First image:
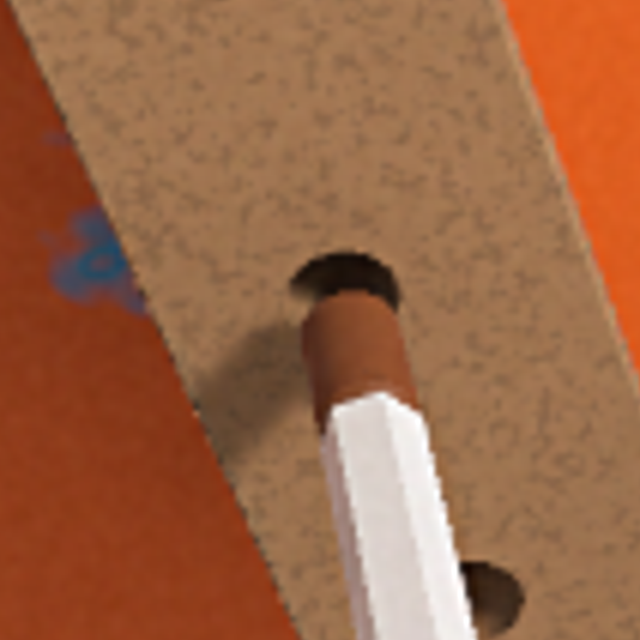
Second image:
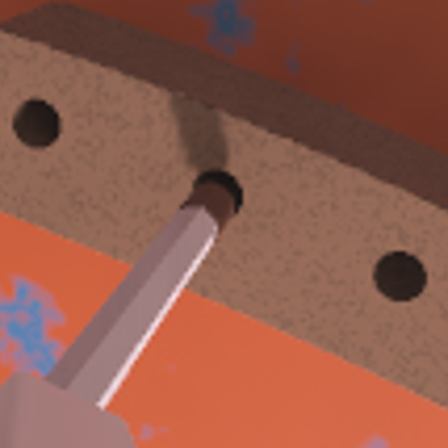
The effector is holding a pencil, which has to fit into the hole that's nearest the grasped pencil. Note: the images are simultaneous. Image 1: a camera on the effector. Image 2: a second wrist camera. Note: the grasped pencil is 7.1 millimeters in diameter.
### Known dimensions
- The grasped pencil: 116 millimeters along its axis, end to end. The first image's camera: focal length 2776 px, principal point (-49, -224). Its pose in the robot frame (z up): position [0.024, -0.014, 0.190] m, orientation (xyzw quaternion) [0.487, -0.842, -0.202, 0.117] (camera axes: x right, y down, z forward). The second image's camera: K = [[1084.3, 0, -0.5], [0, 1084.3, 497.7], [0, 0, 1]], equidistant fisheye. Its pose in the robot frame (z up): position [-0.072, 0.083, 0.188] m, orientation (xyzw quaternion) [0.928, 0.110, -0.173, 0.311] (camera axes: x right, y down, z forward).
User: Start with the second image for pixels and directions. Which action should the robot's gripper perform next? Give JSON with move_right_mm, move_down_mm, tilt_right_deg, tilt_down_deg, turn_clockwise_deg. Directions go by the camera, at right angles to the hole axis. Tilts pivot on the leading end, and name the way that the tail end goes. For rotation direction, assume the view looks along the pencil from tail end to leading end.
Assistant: {"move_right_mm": -0.2, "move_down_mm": -0.2, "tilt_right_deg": 0, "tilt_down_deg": 0, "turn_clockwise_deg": 0}
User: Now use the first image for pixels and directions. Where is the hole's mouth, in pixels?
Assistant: (341, 299)
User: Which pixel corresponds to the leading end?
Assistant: (347, 323)
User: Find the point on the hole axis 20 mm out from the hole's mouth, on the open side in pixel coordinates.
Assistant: (380, 489)
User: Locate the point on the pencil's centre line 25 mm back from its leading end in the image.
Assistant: (401, 575)
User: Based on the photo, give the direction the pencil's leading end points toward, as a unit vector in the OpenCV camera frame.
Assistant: [-0.01, -0.45, 0.89]
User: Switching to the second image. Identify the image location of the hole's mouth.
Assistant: (216, 195)
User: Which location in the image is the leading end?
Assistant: (213, 202)
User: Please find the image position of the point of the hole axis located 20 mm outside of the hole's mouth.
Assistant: (185, 238)
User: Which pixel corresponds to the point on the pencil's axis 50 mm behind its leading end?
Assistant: (112, 340)
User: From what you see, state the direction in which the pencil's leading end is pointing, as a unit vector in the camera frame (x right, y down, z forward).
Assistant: [0.39, -0.54, 0.74]
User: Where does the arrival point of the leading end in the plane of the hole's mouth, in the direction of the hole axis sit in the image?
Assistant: (217, 196)
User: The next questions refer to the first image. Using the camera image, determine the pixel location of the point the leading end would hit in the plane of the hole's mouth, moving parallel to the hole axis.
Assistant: (342, 296)
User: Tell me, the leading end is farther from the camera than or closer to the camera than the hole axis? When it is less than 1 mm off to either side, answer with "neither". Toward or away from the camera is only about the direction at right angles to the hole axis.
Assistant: neither
